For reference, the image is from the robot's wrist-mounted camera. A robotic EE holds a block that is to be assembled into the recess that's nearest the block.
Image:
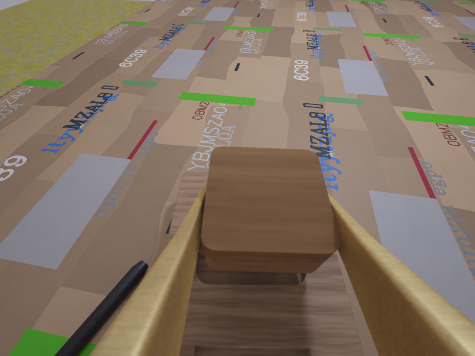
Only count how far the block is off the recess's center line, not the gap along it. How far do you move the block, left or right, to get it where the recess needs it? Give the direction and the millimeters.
5.6 mm left

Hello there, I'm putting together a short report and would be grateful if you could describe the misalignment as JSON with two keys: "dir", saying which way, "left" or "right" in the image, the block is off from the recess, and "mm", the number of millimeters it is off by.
{"dir": "right", "mm": 5.6}

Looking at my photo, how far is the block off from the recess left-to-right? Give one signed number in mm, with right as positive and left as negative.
+5.6 mm

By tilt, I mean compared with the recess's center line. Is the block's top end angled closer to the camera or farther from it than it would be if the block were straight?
It's angled closer to the camera.

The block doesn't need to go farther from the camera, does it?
No, it doesn't.

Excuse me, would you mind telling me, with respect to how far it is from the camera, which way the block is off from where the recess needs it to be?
Too far from the camera

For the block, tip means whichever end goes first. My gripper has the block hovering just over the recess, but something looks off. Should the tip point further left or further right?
Further right.

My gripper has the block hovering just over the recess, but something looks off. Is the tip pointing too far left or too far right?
Too far left.

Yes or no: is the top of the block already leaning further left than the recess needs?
no
